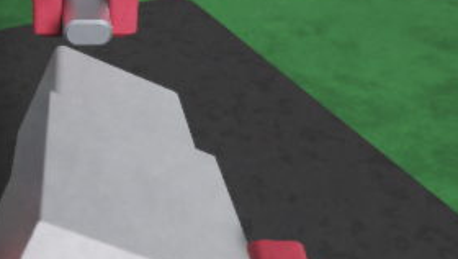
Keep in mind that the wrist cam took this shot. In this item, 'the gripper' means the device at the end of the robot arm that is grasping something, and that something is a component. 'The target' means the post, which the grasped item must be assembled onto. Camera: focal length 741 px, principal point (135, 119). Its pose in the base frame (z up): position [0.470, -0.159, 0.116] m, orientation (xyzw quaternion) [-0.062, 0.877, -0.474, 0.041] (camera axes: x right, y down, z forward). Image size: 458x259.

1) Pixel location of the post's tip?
(88, 34)
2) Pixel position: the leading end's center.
(97, 115)
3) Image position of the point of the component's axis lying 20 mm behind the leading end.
(102, 179)
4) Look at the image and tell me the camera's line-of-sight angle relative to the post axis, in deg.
26
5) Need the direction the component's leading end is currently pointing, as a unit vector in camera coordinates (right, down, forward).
[-0.08, -0.41, 0.91]
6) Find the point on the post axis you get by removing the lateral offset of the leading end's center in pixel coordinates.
(96, 103)
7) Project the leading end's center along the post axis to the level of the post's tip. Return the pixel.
(89, 45)
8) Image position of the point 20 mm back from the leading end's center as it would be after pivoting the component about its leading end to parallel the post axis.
(107, 197)
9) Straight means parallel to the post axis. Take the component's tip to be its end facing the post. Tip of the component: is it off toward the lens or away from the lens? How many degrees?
Away from the lens, 8°
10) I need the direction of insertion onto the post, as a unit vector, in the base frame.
[0.25, -0.97, -0.01]
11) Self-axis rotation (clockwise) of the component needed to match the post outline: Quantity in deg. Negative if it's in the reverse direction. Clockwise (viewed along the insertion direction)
-23
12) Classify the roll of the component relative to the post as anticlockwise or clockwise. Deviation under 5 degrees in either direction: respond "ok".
Clockwise
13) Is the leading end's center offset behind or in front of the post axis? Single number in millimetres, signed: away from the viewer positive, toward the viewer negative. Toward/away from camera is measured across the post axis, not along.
2
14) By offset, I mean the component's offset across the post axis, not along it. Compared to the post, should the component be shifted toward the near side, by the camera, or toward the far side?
Toward the near side, 2 mm.
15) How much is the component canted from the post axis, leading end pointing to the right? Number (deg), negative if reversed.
1
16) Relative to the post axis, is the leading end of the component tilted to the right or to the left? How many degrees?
1 degree right
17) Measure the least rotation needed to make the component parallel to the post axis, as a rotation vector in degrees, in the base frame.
[-8, -2, 2]
